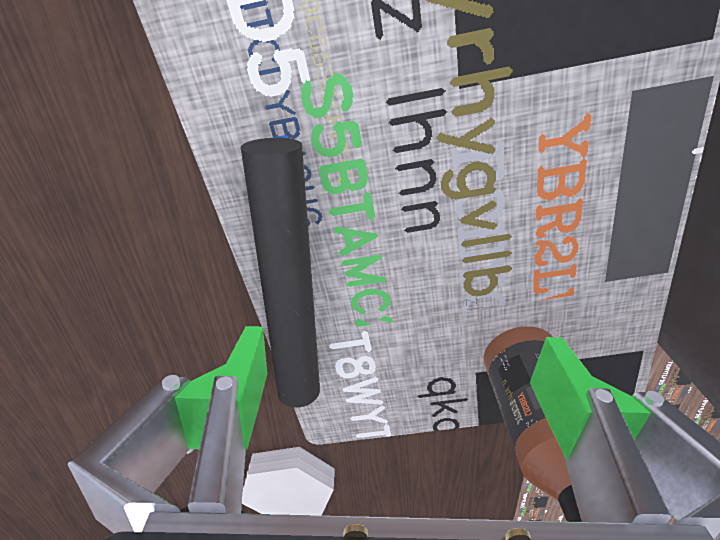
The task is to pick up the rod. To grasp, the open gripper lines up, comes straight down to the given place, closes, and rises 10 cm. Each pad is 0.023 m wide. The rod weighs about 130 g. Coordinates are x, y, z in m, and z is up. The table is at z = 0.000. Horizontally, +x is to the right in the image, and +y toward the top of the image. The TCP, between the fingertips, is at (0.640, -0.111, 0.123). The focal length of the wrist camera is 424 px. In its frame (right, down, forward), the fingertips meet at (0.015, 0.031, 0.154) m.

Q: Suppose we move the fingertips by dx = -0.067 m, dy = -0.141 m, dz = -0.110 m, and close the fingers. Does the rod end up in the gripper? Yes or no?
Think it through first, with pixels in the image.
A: Open fingertips: (225, 390) and (356, 394)
Their height above the table: 0.013 m
Way in: clear.
The fingers overlap it by 0.019 m from their tips.
Width at the pads: 0.031 m
Once gripped, the pads press on it head-on.
Weight: about 130 g
Center of mass: (287, 290), 0.090 m horizontally from the middle of where it's gripped
The pads can hold that.
Answer: Yes

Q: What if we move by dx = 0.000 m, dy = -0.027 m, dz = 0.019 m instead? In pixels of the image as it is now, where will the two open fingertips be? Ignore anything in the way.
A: (264, 444) and (539, 452)

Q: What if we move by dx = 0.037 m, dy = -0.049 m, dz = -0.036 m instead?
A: (365, 376) and (564, 382)
